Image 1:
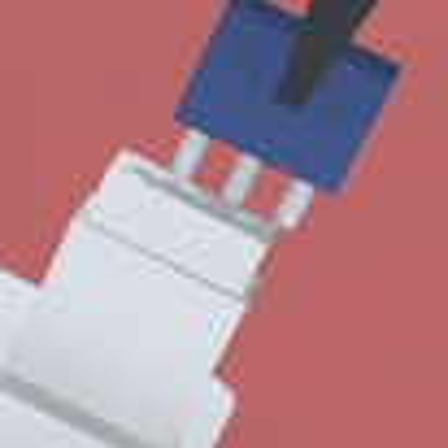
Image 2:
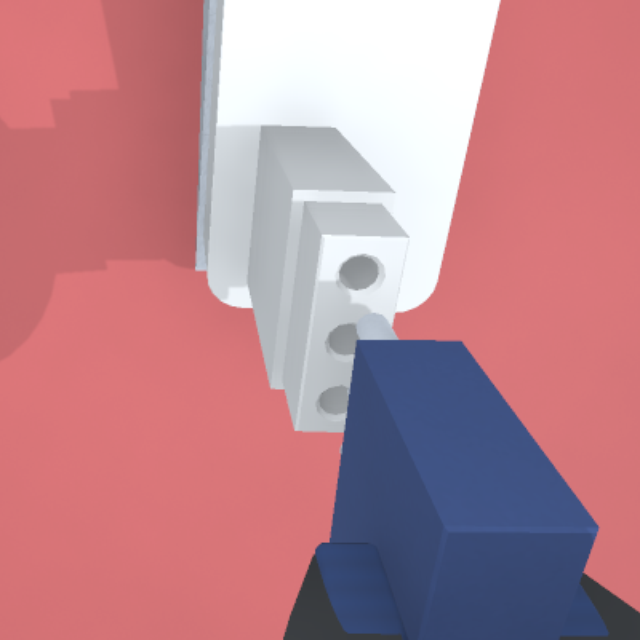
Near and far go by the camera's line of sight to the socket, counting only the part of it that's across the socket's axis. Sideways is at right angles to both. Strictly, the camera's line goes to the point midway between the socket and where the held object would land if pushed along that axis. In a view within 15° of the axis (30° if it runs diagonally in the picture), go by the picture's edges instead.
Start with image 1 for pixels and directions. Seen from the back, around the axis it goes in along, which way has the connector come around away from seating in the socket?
Counterclockwise

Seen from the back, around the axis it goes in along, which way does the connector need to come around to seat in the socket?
Clockwise

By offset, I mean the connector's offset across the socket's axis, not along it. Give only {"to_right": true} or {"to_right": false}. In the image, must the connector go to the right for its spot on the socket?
{"to_right": false}

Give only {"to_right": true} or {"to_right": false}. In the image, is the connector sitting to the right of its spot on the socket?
{"to_right": true}
